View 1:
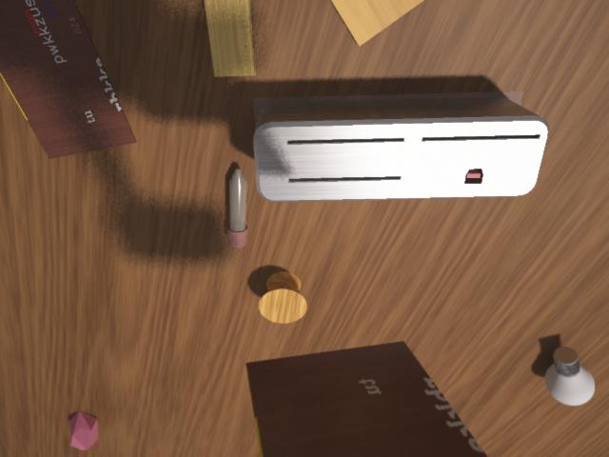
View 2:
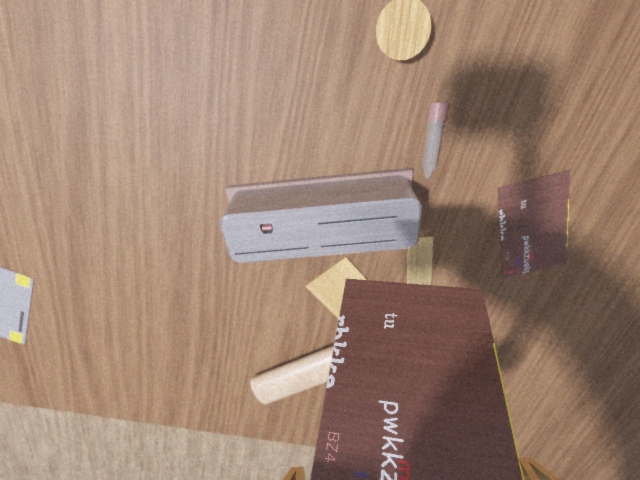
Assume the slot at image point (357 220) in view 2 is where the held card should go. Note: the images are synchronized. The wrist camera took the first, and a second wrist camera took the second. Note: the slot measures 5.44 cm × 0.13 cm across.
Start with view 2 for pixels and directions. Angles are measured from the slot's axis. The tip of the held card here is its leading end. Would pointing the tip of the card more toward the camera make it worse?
Yes
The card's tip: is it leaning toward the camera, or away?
toward
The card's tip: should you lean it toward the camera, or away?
away
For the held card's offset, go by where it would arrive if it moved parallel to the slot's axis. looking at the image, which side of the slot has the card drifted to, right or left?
right
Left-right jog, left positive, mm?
18.1 mm
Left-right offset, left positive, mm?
-18.1 mm
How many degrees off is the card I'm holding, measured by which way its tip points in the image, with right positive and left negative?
13°
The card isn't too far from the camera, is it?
No, it isn't.
